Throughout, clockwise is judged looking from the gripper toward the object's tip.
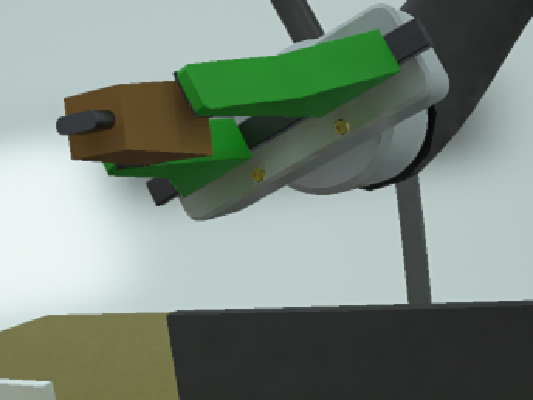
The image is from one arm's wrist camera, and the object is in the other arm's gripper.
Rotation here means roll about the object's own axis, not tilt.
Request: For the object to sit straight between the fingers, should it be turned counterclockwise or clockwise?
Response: Clockwise
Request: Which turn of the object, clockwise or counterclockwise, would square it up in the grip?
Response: Clockwise
